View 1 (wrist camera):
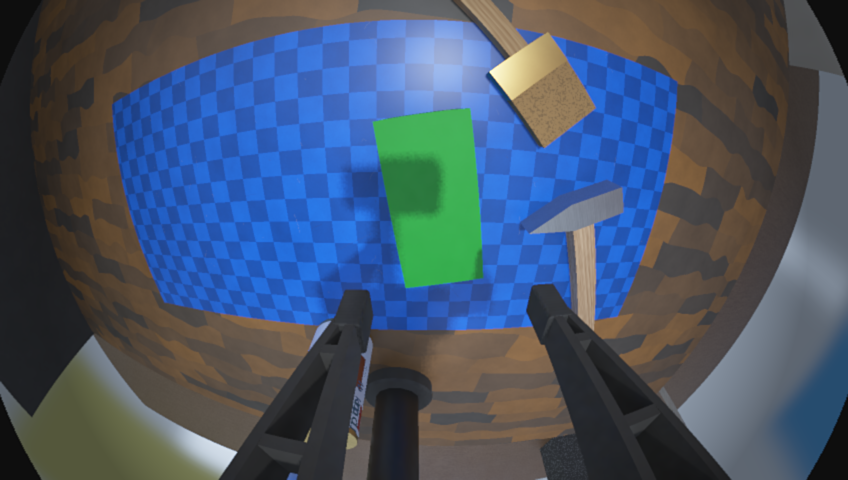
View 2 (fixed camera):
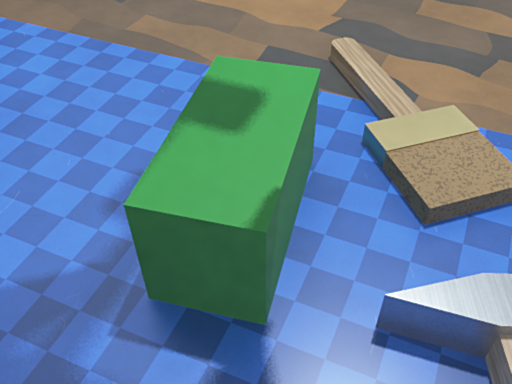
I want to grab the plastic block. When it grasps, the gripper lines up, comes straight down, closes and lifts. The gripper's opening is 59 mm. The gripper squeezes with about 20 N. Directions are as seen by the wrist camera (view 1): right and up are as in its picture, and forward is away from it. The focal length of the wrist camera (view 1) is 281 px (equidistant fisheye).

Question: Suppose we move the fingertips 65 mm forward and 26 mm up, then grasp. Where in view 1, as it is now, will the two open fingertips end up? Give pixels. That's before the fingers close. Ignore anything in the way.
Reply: [392, 236] and [490, 234]

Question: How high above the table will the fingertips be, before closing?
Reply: 67 mm

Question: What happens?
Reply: The fingers miss it, and close on air.

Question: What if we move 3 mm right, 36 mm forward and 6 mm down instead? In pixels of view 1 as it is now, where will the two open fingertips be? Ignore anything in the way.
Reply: [391, 298] and [508, 295]

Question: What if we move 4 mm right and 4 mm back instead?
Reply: [380, 306] and [540, 299]

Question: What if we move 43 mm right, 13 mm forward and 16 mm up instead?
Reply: [481, 258] and [600, 254]

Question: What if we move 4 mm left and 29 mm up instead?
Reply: [360, 225] and [520, 223]

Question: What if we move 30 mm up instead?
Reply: [371, 220] and [529, 218]

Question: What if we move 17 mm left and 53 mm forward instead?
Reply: [359, 281] and [465, 280]

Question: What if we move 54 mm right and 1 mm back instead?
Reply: [517, 302] and [634, 289]

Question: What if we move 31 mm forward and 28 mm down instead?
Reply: [385, 342] and [502, 338]
